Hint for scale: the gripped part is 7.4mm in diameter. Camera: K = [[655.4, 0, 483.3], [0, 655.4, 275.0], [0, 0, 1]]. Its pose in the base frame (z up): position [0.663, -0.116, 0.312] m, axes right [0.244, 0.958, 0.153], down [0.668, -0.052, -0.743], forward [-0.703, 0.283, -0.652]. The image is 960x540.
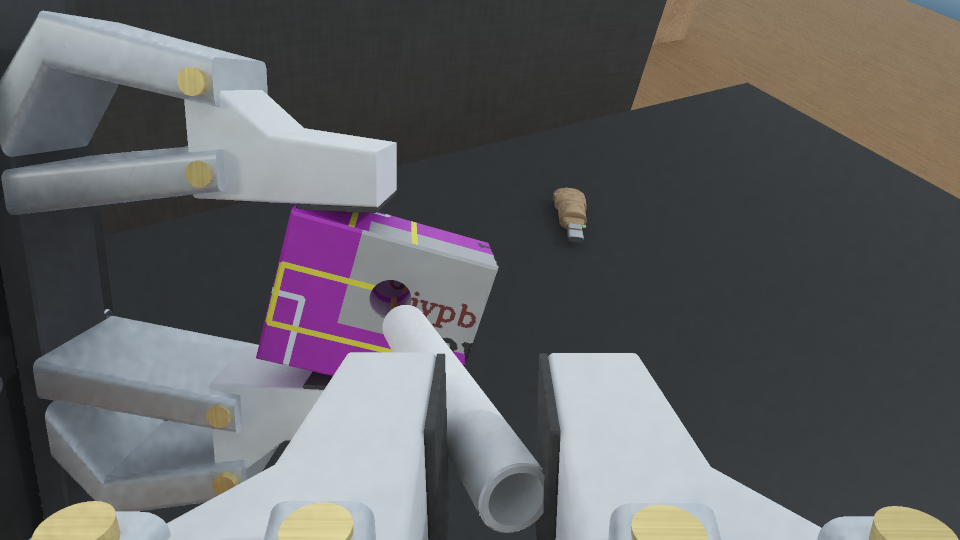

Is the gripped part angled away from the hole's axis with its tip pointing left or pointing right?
left
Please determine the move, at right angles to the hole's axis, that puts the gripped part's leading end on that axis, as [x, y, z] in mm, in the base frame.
[-0.5, -2.5, 0.0]
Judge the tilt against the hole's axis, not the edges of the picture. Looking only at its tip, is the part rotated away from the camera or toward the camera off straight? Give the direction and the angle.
Away from the camera, 5°
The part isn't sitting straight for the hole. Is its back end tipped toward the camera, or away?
Toward
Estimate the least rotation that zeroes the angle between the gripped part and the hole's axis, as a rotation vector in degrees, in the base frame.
[5, 4, -11]
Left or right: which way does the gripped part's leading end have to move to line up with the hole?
left
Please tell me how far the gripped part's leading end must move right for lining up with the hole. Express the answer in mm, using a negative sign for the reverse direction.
-2.5
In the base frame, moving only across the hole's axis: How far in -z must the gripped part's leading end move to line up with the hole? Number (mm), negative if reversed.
0.0
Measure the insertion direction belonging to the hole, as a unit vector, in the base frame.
[-0.90, 0.18, -0.39]
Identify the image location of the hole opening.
x=390, y=299
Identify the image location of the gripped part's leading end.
x=404, y=326
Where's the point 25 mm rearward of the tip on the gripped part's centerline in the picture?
x=443, y=386
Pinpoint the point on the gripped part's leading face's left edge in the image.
x=382, y=327
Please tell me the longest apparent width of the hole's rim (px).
42
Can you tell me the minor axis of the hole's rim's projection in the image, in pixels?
39
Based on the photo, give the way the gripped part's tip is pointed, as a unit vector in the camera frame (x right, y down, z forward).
[-0.31, -0.24, 0.92]
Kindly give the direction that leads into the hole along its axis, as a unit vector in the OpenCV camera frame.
[-0.11, -0.32, 0.94]
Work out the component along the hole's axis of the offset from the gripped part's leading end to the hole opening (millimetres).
11.7
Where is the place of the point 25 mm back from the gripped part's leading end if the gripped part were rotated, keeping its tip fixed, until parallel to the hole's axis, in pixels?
x=404, y=402
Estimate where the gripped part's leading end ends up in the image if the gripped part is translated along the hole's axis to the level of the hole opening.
x=404, y=300
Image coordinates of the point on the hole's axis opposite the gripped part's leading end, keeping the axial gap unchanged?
x=389, y=324
